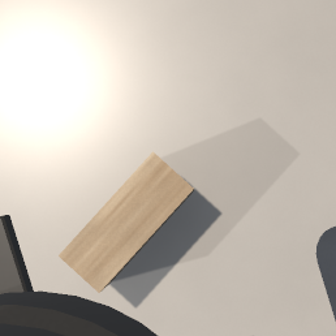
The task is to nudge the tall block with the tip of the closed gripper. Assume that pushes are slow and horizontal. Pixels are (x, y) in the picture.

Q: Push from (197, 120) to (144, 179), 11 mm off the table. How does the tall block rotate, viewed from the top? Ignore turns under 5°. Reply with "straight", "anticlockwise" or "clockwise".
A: anticlockwise
